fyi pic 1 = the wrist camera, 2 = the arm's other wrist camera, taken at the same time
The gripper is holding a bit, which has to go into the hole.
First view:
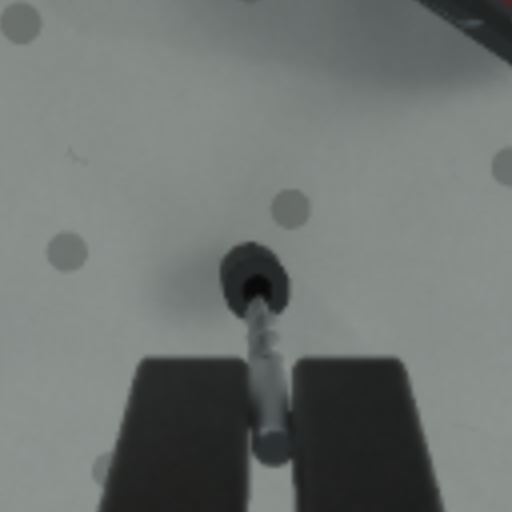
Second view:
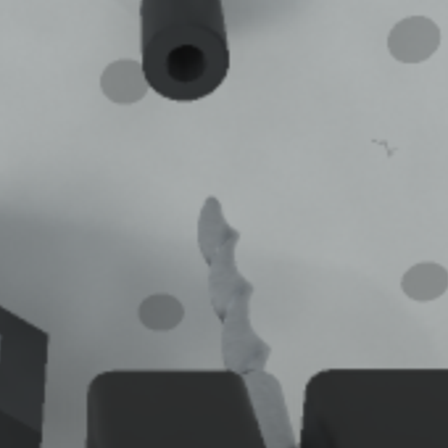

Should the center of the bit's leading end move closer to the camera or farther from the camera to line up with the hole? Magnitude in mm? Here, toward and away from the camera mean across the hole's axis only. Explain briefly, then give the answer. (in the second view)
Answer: Leading end at (213, 213), hole at (185, 63)
Gap along the axis ≈ 28.3 mm
Pushed straight in, it lands at (199, 81)
Its miss has a component of 19.5 px farther from the camera
Scale that way ≈ 8.59 px/mm
Offset = 19.5 / 8.59 = 2.3 mm
Answer: closer, 2.3 mm
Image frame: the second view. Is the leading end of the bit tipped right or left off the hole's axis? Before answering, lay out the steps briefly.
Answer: Leading end at (213, 213)
30 mm back along its center line: (257, 399)
If it were straight, that would be at (235, 414)
The difference has a component of 23.9 px right
At about 13.75 px/mm, that's 23.9 / 13.75 = 1.7 mm
Its rear end leans asin(1.7 / 30) = 3° that way, so its leading end points left
Answer: left
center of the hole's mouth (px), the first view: (257, 290)
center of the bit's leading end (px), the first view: (261, 311)
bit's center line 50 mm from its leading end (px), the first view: (273, 440)
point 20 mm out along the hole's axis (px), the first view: (268, 316)
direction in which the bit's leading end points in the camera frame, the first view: [-0.03, -0.19, 0.98]
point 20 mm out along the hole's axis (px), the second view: (194, 151)
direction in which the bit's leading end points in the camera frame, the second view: [0.05, -0.49, 0.87]
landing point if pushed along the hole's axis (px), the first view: (246, 275)
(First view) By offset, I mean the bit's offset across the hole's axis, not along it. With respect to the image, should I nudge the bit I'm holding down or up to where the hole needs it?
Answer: down
